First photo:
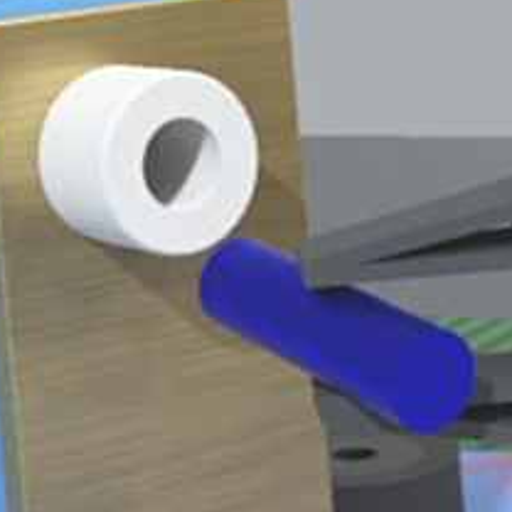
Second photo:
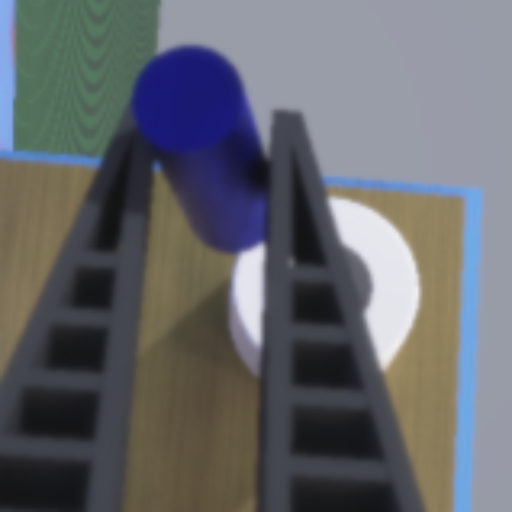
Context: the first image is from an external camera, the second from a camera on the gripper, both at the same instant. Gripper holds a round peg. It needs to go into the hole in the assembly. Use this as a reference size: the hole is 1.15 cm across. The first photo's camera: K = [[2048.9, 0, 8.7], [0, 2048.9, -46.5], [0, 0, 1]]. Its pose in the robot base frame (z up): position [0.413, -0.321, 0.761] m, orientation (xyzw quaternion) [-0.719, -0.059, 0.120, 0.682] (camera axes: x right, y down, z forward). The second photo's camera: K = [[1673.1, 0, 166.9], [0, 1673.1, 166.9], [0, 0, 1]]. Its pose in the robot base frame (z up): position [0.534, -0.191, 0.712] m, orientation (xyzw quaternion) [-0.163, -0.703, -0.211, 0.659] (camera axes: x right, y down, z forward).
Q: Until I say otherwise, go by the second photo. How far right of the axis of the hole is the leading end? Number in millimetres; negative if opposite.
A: -11

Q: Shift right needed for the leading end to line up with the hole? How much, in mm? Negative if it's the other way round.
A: 11

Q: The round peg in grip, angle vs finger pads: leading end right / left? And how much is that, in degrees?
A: 9° right

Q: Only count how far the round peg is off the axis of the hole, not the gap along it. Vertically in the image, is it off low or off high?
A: High

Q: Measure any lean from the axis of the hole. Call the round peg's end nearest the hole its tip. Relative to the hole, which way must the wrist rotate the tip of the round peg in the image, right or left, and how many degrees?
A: Left, 8 degrees

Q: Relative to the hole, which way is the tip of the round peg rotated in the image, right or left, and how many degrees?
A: Right, 8 degrees
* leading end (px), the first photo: (237, 282)
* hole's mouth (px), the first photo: (182, 164)
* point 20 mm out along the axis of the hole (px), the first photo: (277, 179)
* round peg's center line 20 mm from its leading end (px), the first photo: (343, 336)
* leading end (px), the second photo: (233, 208)
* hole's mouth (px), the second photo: (325, 286)
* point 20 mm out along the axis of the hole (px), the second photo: (338, 243)
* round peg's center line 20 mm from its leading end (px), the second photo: (209, 149)
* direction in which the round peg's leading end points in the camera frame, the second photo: [0.16, 0.32, 0.94]
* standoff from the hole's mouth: 16 mm
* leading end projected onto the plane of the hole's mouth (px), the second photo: (230, 245)
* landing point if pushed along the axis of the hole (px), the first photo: (162, 264)

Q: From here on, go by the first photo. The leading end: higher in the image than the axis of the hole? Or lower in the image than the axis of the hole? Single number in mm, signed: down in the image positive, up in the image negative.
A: 12

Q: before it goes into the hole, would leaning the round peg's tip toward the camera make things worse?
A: yes

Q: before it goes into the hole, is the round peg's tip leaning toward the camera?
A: yes
